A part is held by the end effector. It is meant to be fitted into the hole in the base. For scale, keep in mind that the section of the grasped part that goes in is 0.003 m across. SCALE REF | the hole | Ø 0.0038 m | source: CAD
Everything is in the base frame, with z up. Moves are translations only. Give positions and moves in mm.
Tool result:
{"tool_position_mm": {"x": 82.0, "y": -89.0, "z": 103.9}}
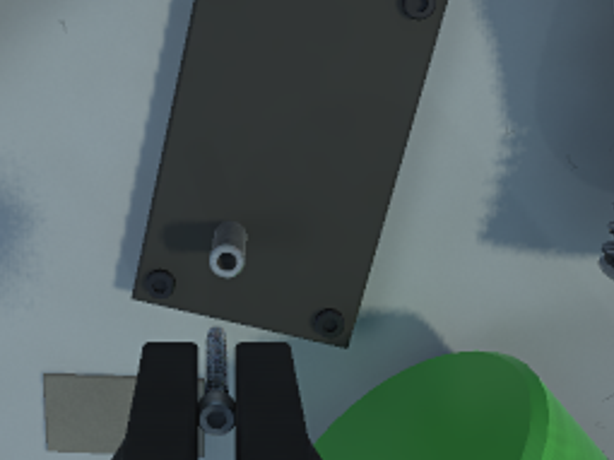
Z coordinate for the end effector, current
103.9
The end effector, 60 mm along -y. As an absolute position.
{"x": 82.0, "y": -149.0, "z": 103.9}
